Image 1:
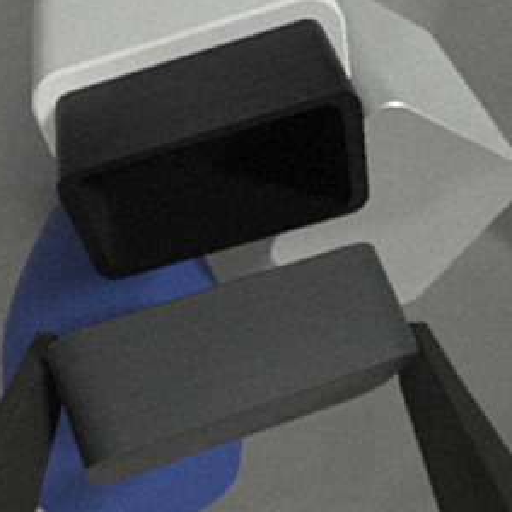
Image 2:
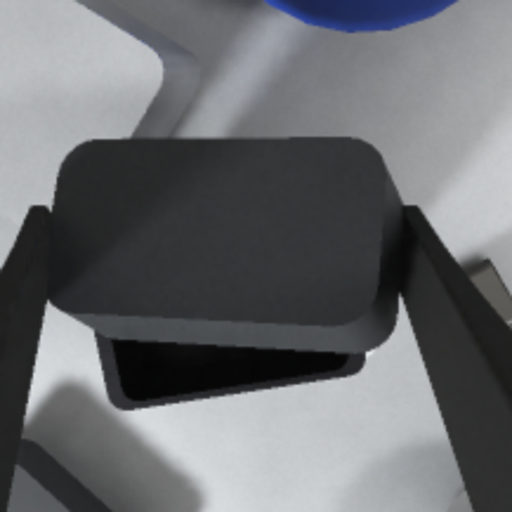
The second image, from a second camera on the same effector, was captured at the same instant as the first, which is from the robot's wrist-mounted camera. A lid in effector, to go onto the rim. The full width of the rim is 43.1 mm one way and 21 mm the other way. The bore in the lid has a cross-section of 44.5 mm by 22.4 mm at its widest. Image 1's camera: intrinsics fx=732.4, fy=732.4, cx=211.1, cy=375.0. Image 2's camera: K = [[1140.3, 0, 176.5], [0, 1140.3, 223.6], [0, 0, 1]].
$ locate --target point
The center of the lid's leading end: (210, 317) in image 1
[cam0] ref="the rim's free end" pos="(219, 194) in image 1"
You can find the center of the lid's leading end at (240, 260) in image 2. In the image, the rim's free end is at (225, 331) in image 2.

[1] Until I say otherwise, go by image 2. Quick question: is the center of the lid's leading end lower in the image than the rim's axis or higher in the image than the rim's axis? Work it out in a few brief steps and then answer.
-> Leading end at (240, 260), rim at (225, 331)
Gap along the axis ≈ 11.1 mm
Pushed straight on, it lands at (247, 249)
Its miss has a component of 82.6 px toward the top of the picture
Scale that way ≈ 6.08 px/mm
Offset = 82.6 / 6.08 = 13.6 mm
Answer: Higher

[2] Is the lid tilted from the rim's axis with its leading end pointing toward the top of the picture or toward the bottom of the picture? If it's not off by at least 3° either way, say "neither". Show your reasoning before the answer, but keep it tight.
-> Leading end at (240, 260)
10 mm back along its center line: (221, 241)
If it were straight, that would be at (234, 272)
The difference has a component of 29.2 px toward the top of the picture
At about 6.91 px/mm, that's 29.2 / 6.91 = 4.2 mm
Its back end leans asin(4.2 / 10) = 25° that way, so its leading end points toward the bottom of the picture
Answer: Down

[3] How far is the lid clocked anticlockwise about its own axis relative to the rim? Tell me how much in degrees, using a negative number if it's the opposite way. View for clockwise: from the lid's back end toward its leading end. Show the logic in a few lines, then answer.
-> Across its leading end, its midline runs from (231, 346) to (250, 179)
Matched to the rim, that would run from (249, 345) to (232, 180)
So it's rolled about 13° clockwise
Answer: -13

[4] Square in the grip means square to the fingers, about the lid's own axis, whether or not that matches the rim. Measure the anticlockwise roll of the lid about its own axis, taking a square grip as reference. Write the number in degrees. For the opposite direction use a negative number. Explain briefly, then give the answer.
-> Across its leading end, its midline runs from (231, 346) to (250, 179)
Square in the fingers, that would run from (242, 346) to (239, 179)
So it's rolled about 8° clockwise
Answer: -8

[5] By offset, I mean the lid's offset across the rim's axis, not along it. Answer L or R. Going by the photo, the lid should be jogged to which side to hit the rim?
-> L

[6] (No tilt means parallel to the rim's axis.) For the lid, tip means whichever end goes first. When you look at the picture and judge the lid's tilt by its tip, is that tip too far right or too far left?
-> The tip is too far right.

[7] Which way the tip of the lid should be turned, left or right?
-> It should be turned to the left.
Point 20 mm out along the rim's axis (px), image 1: (243, 290)
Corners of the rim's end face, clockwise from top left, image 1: (49, 178), (360, 84), (370, 208), (102, 284)
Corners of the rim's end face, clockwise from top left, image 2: (85, 291), (345, 245), (369, 373), (111, 413)
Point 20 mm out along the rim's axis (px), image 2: (211, 362)
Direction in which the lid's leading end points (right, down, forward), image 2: [0.33, 0.31, 0.89]
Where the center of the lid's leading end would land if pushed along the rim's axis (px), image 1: (200, 267)

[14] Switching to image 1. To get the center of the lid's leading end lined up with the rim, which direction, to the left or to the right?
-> Right

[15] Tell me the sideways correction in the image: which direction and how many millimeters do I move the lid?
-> Right, 5.2 mm
